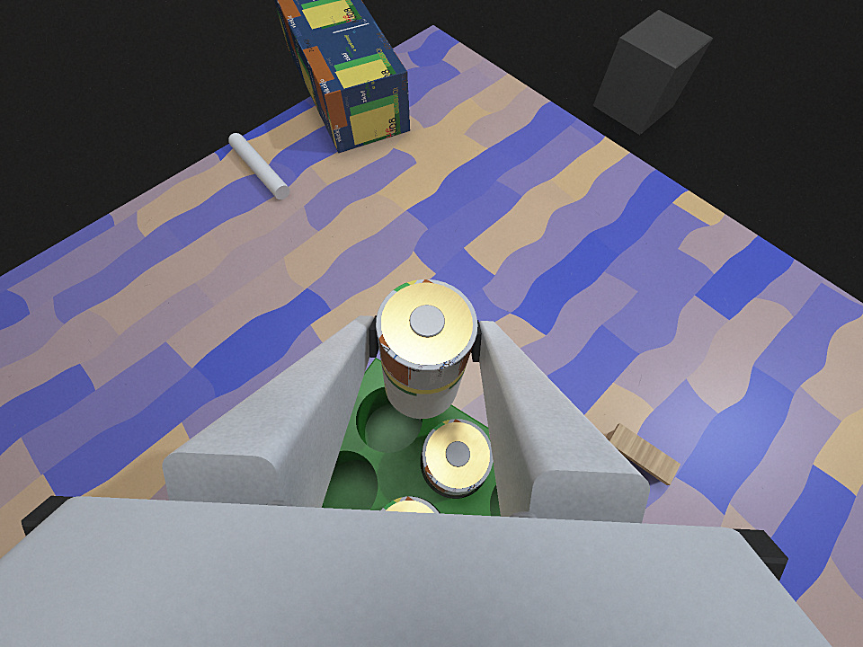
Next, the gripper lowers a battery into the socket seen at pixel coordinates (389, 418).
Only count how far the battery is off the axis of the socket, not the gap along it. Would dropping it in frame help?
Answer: Yes
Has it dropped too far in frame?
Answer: No
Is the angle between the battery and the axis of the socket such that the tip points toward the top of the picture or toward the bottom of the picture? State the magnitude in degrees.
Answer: down, 1 degree
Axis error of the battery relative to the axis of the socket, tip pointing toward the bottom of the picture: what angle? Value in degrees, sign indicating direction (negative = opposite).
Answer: 1
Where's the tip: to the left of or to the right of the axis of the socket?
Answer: right
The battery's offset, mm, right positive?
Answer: 17.9 mm
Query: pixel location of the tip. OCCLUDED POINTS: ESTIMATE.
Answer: (421, 382)
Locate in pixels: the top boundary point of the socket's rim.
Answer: (390, 386)
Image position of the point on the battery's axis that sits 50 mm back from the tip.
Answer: (425, 336)
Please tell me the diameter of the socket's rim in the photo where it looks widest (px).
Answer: 68 px
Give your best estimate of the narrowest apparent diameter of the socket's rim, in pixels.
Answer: 65 px
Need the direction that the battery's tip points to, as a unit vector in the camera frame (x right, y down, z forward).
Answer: [-0.05, 0.45, 0.89]
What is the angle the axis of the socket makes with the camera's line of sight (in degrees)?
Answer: 14 degrees
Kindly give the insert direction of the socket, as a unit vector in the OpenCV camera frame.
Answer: [-0.01, 0.42, 0.91]
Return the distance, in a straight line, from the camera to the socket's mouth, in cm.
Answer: 23.9 cm
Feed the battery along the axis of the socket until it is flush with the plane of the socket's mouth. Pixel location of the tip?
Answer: (422, 407)
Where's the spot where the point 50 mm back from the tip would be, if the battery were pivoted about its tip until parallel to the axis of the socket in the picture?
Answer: (419, 339)
